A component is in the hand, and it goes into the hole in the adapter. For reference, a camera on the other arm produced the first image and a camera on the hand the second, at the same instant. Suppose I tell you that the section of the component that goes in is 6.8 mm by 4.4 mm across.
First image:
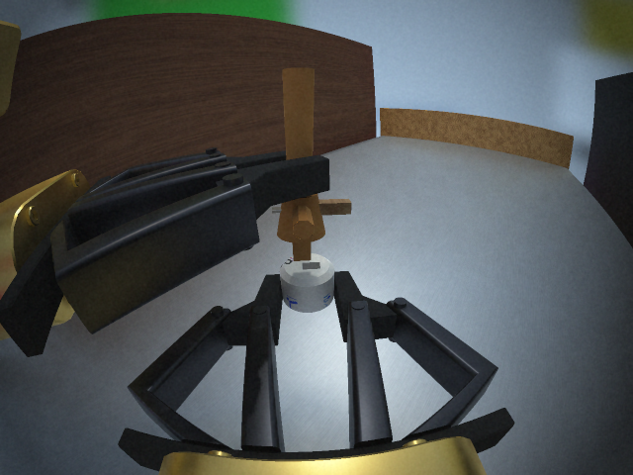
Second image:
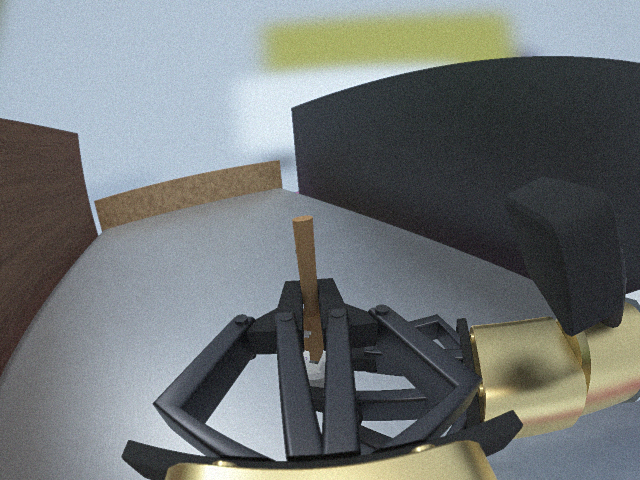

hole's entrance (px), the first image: (311, 265)
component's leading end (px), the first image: (302, 257)
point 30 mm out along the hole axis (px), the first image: (308, 195)
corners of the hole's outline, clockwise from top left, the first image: (302, 262), (319, 262), (320, 268), (302, 269)
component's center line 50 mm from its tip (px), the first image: (298, 122)
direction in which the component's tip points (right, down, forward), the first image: [0.00, 0.89, 0.46]
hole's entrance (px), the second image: (315, 358)
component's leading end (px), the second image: (316, 356)
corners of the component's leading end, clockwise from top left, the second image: (314, 351), (323, 352), (319, 361), (310, 360)
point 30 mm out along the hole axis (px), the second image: (311, 310)
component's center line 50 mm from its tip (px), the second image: (306, 261)
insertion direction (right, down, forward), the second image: [0.06, 0.95, 0.31]
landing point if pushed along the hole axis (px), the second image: (317, 364)
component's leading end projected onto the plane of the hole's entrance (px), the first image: (302, 269)
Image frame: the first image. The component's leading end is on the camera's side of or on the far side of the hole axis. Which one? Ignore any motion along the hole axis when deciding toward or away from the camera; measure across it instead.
camera's side
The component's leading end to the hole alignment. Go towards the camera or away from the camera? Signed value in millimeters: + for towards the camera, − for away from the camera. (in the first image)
-2
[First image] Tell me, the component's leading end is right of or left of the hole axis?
left
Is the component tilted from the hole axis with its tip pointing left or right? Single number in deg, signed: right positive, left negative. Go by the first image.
-1.1
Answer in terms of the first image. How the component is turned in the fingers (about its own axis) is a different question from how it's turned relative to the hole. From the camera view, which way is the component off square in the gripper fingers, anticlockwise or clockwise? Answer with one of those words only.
clockwise
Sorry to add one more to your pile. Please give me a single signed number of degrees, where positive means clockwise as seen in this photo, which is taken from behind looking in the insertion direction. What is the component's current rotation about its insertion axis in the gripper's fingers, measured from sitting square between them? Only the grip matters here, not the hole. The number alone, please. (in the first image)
21.6
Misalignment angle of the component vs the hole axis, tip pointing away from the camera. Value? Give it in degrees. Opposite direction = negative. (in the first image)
-1.4
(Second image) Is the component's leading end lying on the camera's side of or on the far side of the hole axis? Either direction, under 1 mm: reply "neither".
camera's side
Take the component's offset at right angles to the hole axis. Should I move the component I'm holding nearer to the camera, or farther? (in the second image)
I should move it farther.
